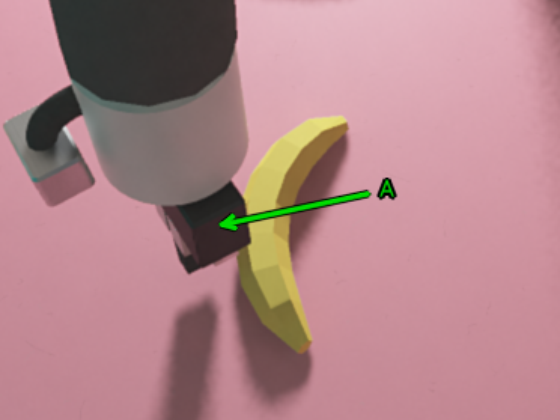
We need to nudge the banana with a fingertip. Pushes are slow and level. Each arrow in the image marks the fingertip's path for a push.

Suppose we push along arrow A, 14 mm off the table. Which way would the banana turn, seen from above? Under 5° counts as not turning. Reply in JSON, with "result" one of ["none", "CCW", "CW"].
{"result": "CCW"}
